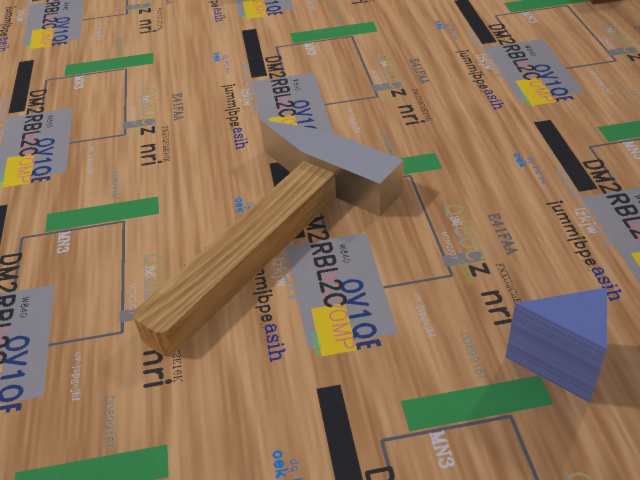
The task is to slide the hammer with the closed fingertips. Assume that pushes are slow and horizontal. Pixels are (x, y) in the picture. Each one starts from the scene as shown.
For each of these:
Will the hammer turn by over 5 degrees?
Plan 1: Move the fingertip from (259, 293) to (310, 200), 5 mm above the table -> Yes.
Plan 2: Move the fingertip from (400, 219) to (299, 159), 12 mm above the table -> Yes.
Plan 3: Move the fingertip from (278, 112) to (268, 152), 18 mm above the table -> Yes.
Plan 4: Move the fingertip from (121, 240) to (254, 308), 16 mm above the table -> Yes.
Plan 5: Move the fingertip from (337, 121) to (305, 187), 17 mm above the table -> Yes.
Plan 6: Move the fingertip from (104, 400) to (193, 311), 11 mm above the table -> No.
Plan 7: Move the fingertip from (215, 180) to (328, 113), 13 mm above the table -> Yes.
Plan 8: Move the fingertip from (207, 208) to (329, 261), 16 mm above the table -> Yes.
